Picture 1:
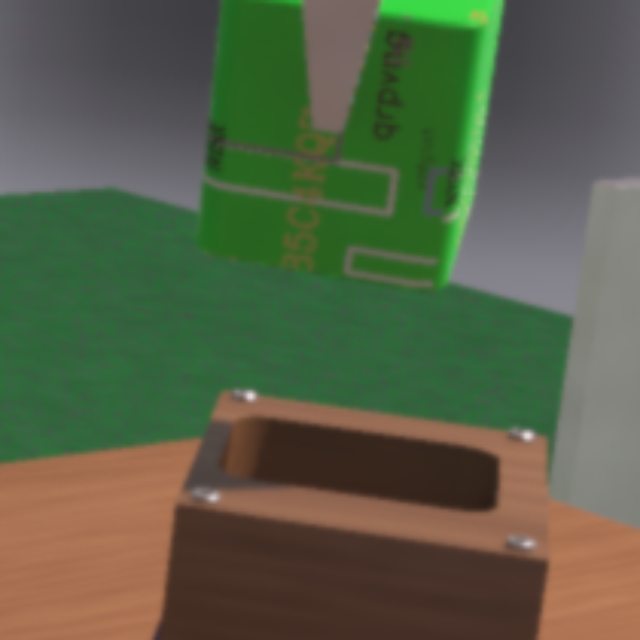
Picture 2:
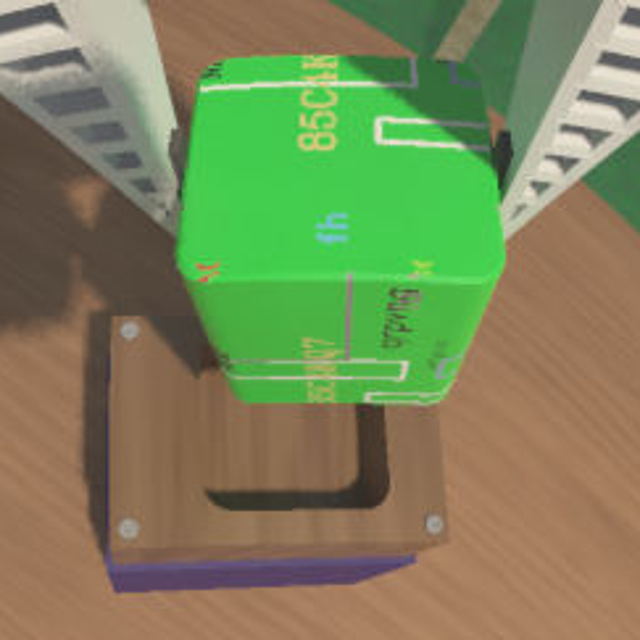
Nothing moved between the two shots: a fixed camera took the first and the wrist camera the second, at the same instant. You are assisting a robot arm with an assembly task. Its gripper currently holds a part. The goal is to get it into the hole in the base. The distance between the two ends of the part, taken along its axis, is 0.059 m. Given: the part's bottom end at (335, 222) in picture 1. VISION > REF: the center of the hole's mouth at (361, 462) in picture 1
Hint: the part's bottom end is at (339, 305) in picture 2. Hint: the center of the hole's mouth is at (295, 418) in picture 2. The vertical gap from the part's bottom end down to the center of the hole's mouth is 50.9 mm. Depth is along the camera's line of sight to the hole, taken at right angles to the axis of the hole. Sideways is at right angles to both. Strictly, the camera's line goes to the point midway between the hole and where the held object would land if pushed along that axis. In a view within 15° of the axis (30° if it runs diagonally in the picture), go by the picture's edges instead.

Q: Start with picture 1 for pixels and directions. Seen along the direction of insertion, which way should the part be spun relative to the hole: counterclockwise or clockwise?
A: It should be spun counterclockwise.
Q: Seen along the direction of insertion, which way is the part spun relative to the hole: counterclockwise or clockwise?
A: It's spun clockwise.
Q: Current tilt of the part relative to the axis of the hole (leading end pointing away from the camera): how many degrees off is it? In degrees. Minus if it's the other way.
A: 16
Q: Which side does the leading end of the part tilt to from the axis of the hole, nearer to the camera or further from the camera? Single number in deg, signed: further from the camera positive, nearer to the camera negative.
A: 16
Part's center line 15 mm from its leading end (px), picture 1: (343, 158)
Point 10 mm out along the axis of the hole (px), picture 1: (367, 416)
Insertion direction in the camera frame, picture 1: [-0.08, 0.97, 0.21]
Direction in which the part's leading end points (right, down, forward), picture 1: [-0.01, 0.88, 0.47]
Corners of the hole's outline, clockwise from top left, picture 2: (200, 330), (378, 339), (392, 510), (203, 511)
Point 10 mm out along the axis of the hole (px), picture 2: (303, 406)
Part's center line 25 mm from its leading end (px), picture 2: (340, 252)
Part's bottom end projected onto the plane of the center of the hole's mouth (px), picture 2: (293, 382)
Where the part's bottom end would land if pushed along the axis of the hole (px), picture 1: (305, 454)
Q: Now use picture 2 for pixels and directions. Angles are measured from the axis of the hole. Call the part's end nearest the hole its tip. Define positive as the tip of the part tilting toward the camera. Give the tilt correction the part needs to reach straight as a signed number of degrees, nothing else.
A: 9
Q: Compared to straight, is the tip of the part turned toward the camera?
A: No
